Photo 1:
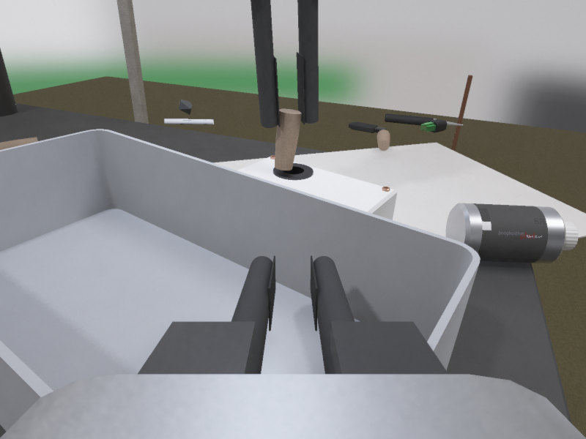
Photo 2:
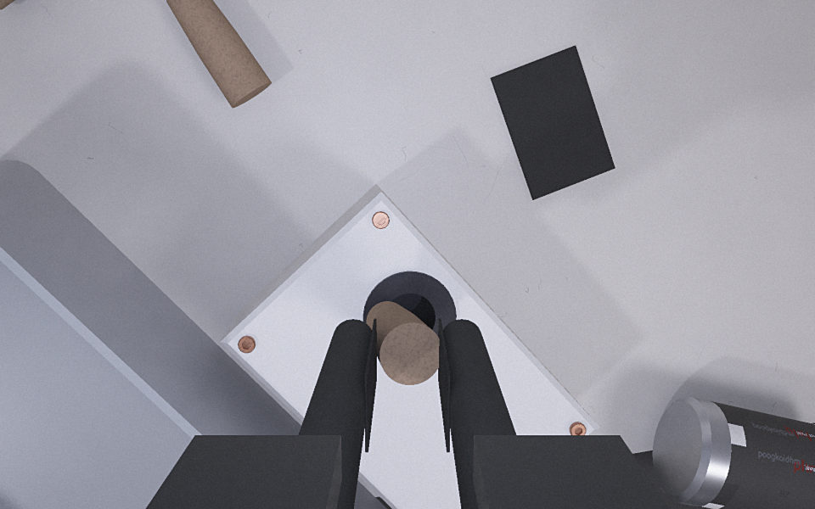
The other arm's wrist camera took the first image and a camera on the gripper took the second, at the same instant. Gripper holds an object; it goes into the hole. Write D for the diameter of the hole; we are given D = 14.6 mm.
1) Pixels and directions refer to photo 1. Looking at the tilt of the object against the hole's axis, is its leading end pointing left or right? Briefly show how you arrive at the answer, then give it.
Leading end at [283, 167]
30 mm back along its center line: [289, 121]
If it were straight, that would be at [284, 122]
The difference has a component of 4.4 px right
At about 1.61 px/mm, that's 4.4 / 1.61 = 2.7 mm
Its back end leans asin(2.7 / 30) = 5° that way, so its leading end points left
=> Left

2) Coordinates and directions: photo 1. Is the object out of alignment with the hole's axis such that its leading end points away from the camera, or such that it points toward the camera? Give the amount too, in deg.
Toward, 3°

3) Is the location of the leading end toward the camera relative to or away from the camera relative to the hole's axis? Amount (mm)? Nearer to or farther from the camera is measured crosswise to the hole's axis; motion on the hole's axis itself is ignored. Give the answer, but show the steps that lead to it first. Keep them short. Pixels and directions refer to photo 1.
Photo 1: leading end at [283, 167], hole at [293, 170]
Photo 2: leading end at [386, 321], hole at [410, 318]
Let g be the gap along the axis, d the offset away from photo 1's camera, and s the offset to the right in photo 1
s ≈ -6.5 mm
In photo 1 it looks 1.4 mm out along the axis: 0.93 g + 0.37 d = 1.4
In photo 2 it looks -1.3 mm out along the axis: 0.26 g - 0.82 d + 0.51 s = -1.3
Solving: g = 2.2 mm, d = -1.8 mm
=> Toward, 1.8 mm

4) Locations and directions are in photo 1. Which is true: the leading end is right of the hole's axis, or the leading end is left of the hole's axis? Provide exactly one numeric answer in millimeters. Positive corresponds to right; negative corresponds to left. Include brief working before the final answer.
Leading end at [283, 167], hole at [293, 170]
Gap along the axis ≈ 2.3 mm
Pushed straight in, it lands at [283, 170]
Its miss has a component of 9.9 px left
Scale that way ≈ 1.52 px/mm
Offset = 9.9 / 1.52 = 6.5 mm
=> -6.5
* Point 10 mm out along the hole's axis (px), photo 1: [293, 155]
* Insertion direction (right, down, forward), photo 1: [-0.04, 0.88, 0.48]
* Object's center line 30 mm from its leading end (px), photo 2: [406, 347]
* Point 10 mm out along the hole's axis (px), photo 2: [413, 327]
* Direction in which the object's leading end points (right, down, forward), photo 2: [-0.18, -0.12, 0.98]
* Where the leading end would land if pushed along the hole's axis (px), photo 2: [386, 319]

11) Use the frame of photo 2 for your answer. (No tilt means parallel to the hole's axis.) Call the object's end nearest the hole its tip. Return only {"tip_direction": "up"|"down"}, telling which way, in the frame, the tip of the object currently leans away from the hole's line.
{"tip_direction": "down"}

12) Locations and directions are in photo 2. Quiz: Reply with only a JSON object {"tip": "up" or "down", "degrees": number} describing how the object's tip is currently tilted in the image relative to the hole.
{"tip": "down", "degrees": 2}
